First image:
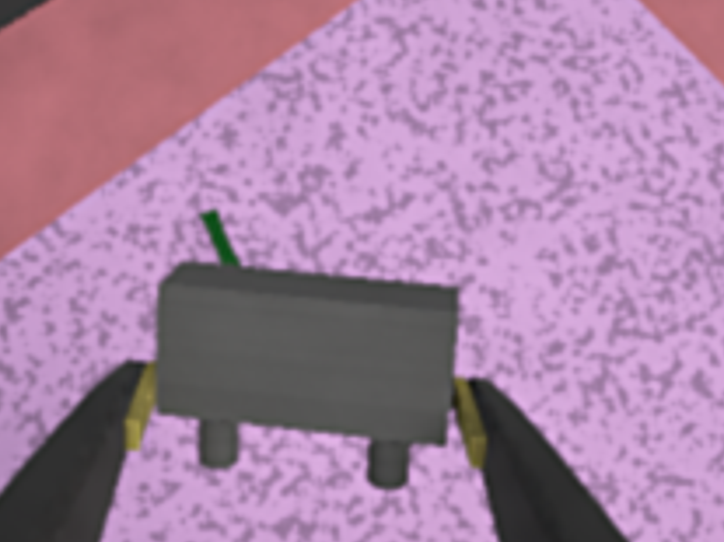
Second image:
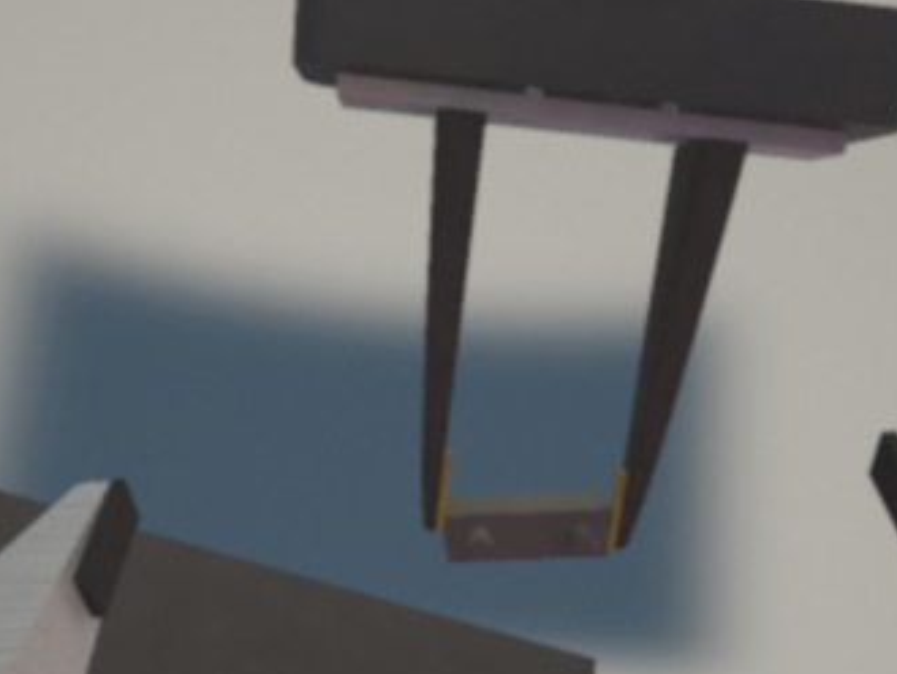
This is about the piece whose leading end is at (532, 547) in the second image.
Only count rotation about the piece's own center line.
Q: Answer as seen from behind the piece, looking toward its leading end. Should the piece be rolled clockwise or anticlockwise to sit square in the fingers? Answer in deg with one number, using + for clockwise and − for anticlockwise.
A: -8
